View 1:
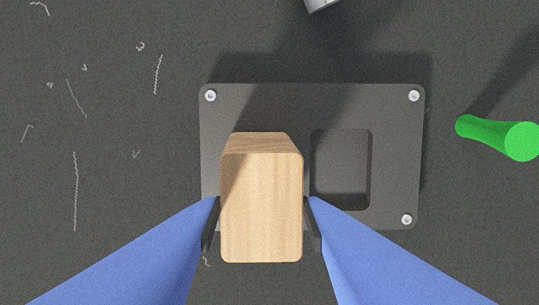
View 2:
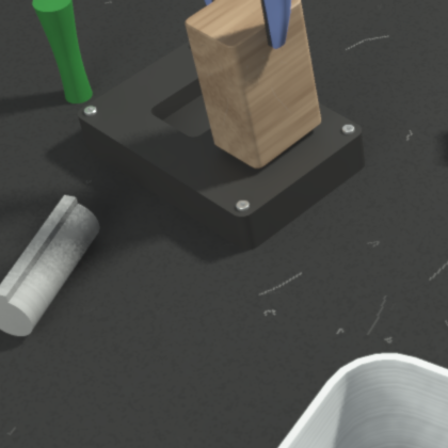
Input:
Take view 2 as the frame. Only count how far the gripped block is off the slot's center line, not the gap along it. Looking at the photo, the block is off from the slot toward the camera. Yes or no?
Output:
Yes
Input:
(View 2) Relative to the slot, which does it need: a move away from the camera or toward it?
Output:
away
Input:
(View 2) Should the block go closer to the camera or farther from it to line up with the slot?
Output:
Farther
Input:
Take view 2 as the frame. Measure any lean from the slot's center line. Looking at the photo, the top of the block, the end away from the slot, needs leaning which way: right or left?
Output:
right
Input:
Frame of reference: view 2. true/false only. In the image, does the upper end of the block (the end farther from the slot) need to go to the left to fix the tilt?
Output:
false
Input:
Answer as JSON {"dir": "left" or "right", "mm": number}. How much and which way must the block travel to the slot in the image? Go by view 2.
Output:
{"dir": "left", "mm": 23.7}
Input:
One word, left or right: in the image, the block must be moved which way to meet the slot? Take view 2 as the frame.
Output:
left
